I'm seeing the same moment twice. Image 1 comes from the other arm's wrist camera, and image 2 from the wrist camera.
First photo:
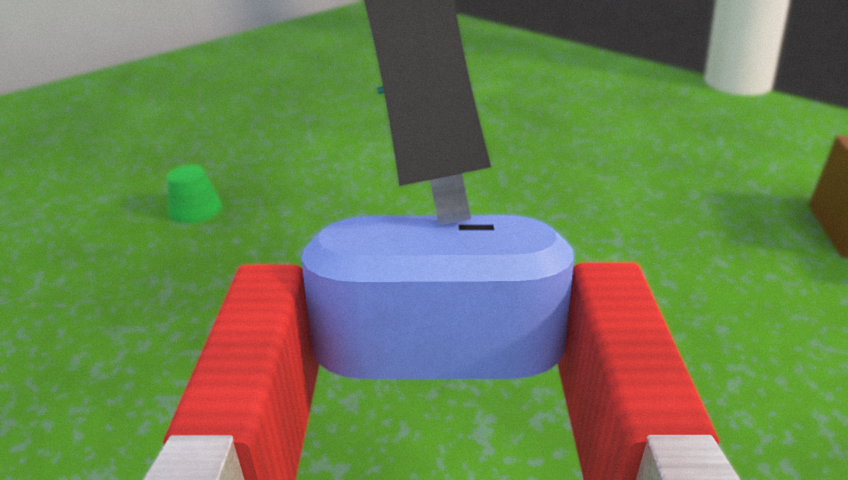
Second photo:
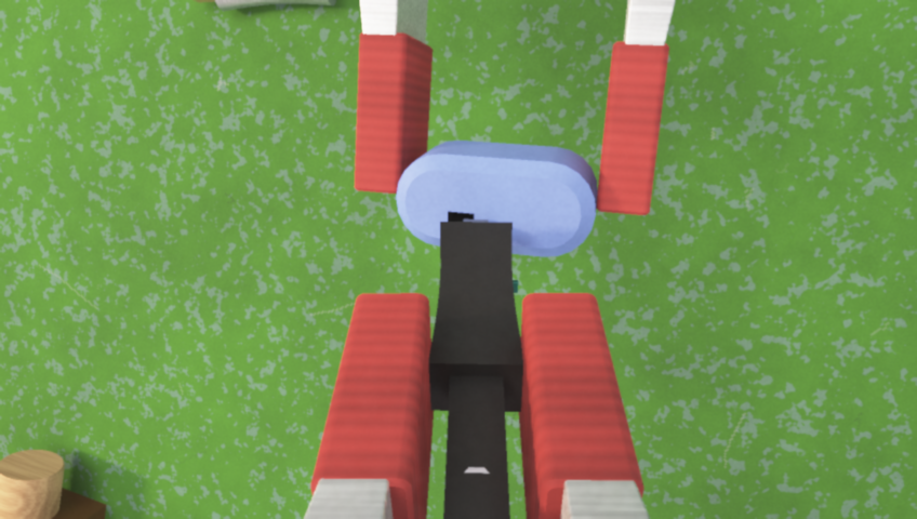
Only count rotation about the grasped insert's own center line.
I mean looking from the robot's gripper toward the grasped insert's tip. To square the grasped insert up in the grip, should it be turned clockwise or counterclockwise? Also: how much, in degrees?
counterclockwise, 1 degree
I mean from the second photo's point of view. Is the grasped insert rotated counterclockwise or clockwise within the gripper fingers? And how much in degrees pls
clockwise, 1 degree
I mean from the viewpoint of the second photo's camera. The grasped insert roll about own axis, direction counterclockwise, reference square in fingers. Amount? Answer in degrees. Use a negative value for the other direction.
-1
